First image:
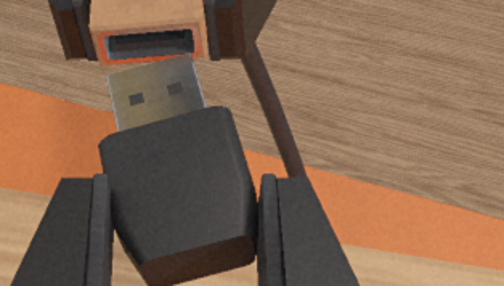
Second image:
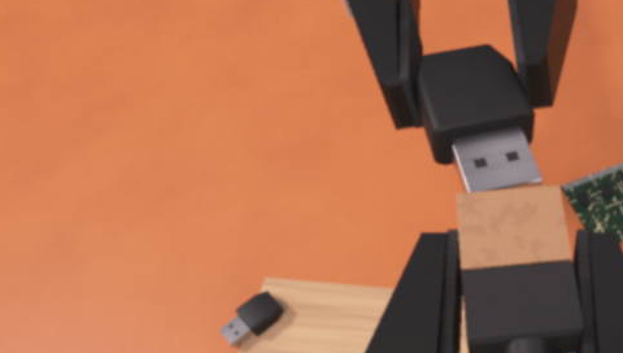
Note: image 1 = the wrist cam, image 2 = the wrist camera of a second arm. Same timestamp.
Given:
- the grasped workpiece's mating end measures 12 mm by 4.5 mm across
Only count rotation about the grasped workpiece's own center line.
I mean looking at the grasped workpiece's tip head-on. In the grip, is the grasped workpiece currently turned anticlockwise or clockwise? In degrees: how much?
clockwise, 10°

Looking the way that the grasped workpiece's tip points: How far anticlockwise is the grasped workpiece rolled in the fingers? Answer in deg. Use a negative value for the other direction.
10

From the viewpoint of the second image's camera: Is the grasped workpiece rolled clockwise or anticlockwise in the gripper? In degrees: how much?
clockwise, 10°

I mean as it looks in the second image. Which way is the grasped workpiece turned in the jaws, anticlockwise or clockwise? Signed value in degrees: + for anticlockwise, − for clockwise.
-10

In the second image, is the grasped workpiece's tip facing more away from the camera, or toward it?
toward
